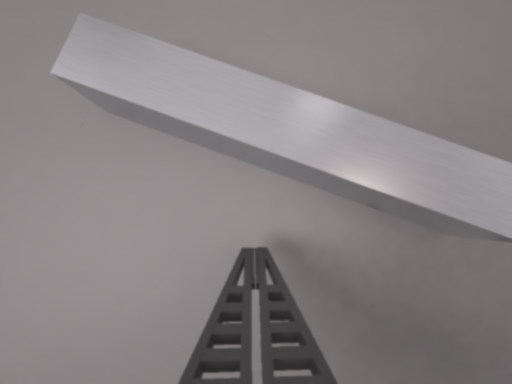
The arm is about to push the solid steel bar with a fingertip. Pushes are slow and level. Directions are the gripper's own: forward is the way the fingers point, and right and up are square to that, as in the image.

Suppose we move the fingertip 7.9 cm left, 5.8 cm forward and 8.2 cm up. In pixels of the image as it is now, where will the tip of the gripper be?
(84, 39)

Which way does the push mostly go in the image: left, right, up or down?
up

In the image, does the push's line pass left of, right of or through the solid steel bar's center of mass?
Left of it

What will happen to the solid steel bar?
It slides, and turns clockwise by about 10° (seen from above).

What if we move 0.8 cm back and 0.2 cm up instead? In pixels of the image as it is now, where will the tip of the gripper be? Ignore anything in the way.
(254, 261)

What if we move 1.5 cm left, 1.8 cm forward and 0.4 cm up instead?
(222, 218)

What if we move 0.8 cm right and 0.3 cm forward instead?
(271, 245)
